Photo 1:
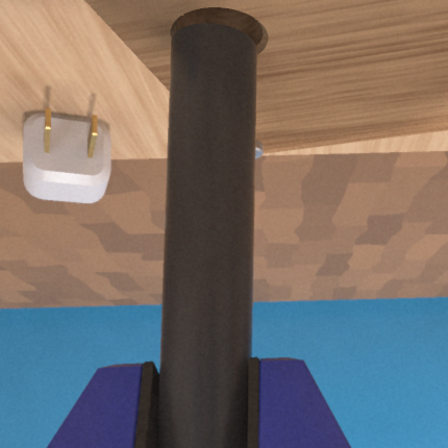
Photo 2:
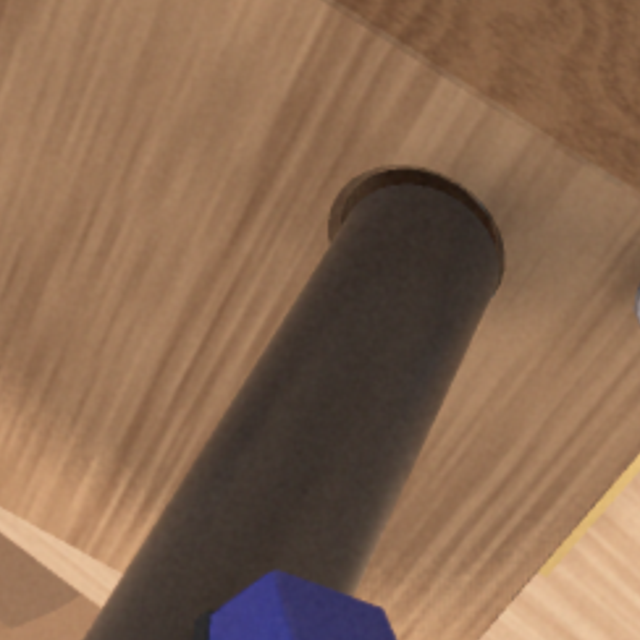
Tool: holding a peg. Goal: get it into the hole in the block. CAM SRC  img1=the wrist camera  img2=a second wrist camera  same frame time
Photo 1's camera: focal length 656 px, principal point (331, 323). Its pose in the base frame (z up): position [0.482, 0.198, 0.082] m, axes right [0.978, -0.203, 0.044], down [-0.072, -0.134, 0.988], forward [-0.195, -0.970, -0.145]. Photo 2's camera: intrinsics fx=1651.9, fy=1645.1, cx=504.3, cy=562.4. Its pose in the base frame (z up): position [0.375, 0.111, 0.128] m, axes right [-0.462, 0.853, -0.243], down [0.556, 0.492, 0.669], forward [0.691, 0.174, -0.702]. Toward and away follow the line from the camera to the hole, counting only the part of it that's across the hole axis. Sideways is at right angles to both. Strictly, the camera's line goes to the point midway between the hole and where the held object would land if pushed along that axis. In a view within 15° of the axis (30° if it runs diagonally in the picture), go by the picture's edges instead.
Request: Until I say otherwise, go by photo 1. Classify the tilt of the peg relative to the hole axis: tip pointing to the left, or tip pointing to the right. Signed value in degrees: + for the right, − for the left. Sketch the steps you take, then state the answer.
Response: Tip at (214, 47)
50 mm back along its center line: (205, 398)
If it were straight, that would be at (221, 398)
The difference has a component of 16.0 px to the left
At about 7.64 px/mm, that's 16.0 / 7.64 = 2.1 mm
Its tail end leans asin(2.1 / 50) = 2° that way, so its tip points to the right
=> 2
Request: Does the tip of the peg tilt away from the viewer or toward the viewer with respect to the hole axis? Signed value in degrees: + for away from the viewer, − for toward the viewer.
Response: -2
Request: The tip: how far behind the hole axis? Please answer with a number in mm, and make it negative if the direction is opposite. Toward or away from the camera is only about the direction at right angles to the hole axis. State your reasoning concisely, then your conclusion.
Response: Photo 1: tip at (214, 47), hole at (219, 37)
Photo 2: tip at (419, 258), hole at (415, 247)
Let g be the gap along the axis, d the offset away from photo 1's camera, and s the offset to the right in photo 1
s ≈ -0.8 mm
In photo 1 it looks 1.4 mm out along the axis: 0.85 g + 0.53 d = 1.4
In photo 2 it looks 0.6 mm across the axis (right is positive): -0.91 d - 0.41 s = 0.6
Solving: g = 1.8 mm, d = -0.3 mm
=> -0.3
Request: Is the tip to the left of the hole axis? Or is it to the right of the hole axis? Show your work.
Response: Tip at (214, 47), hole at (219, 37)
Gap along the axis ≈ 1.8 mm
Pushed straight in, it lands at (214, 35)
Its miss has a component of 5.6 px to the left
Scale that way ≈ 7.06 px/mm
Offset = 5.6 / 7.06 = 0.8 mm
=> Left
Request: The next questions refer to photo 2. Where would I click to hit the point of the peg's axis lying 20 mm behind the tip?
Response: (337, 410)
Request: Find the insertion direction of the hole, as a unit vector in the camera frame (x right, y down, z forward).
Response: [0.24, -0.67, 0.70]
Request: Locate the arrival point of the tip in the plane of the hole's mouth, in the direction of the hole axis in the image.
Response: (426, 245)
